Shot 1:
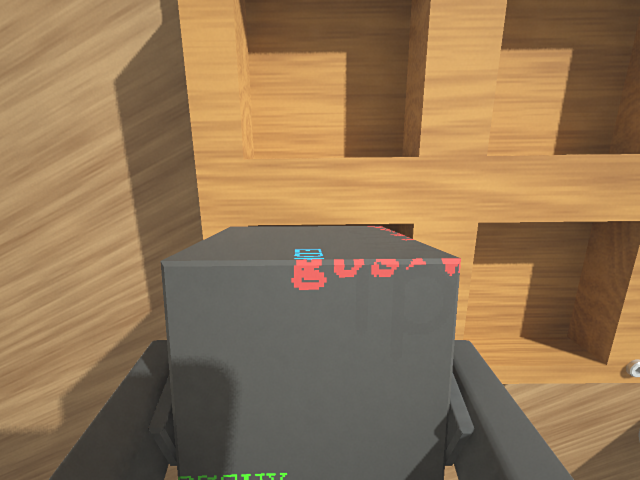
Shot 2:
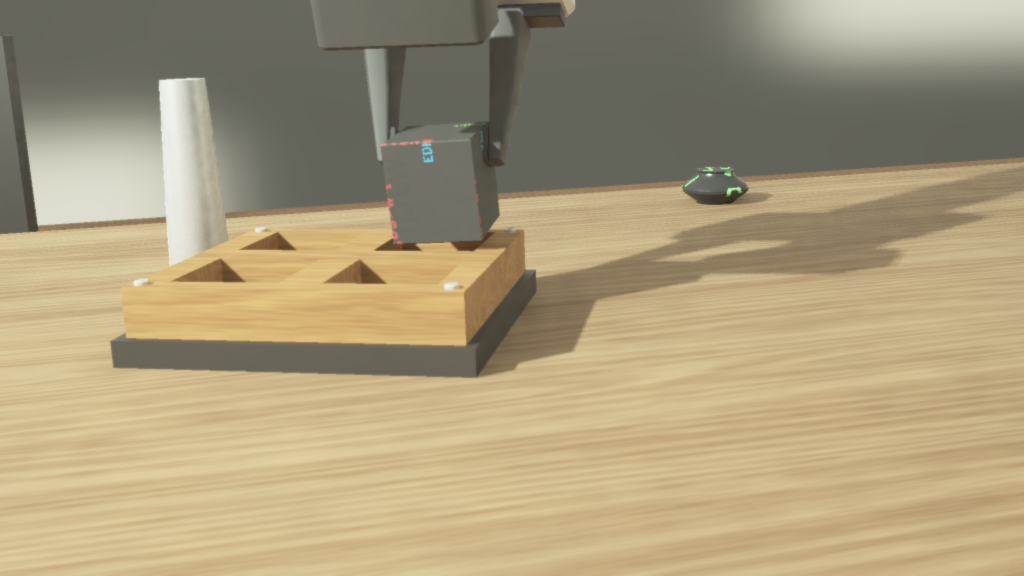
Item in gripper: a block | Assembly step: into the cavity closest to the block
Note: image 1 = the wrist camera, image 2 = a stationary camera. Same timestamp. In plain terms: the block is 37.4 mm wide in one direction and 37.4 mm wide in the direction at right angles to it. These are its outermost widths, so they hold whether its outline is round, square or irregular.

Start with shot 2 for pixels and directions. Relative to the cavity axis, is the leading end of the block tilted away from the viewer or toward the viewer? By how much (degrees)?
Away, 5 deg

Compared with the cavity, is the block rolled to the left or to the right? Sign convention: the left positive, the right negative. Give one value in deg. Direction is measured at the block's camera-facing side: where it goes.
1

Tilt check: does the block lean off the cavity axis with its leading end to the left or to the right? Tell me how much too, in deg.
Right, 4 deg

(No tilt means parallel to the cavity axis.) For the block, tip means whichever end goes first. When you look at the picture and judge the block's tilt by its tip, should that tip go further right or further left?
The tip should go further left.

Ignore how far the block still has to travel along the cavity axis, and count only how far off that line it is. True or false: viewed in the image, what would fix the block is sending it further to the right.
False

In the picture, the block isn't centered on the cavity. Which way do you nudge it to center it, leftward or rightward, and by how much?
Leftward, 5.6 mm

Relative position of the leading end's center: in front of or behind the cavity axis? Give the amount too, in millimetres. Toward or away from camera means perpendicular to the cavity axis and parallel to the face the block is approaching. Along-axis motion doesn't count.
In front, 5.0 mm

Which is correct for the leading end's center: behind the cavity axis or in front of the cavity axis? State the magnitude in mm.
In front, 5.0 mm
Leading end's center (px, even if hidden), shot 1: (306, 297)
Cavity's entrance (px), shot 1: (330, 300)
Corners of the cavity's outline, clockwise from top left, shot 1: (247, 225), (414, 223), (403, 366), (257, 368)
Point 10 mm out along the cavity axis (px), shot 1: (332, 317)
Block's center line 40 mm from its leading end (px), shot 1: (312, 388)
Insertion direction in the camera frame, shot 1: [0.00, -0.27, 0.96]
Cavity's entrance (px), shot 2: (436, 241)
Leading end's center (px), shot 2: (448, 230)
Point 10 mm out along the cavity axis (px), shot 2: (434, 218)
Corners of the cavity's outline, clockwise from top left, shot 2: (372, 250), (401, 231), (495, 232), (474, 251)
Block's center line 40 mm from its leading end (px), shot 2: (437, 137)
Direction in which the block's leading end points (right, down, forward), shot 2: [0.10, 0.94, 0.32]
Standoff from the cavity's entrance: 5.3 mm
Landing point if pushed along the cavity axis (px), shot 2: (449, 242)
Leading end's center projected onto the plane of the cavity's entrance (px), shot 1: (306, 289)

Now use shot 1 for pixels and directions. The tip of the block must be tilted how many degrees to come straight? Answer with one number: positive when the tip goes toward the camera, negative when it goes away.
+6°

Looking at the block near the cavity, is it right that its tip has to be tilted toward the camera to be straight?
Yes
